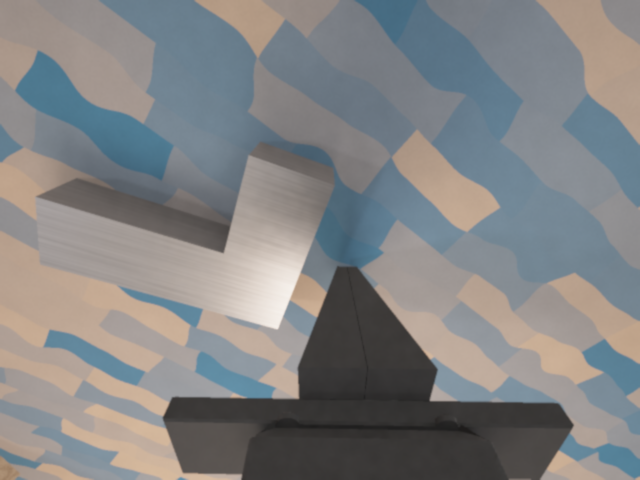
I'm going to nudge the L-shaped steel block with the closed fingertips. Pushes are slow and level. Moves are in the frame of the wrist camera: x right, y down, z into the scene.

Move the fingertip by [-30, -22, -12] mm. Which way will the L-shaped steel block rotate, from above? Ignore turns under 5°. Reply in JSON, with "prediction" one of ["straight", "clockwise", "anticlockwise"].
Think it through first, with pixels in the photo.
The push goes from [346, 278] to [270, 223].
In the photo, it goes mostly left.
The center of mass is at [207, 243]. Projected to the push's height, it's at [211, 237].
The push's line passes above the center of mass.
Pushing left, above the center of mass, turns it counterclockwise.
Answer: {"prediction": "anticlockwise"}

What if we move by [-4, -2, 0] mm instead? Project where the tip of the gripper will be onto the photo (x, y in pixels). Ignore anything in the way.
[337, 272]
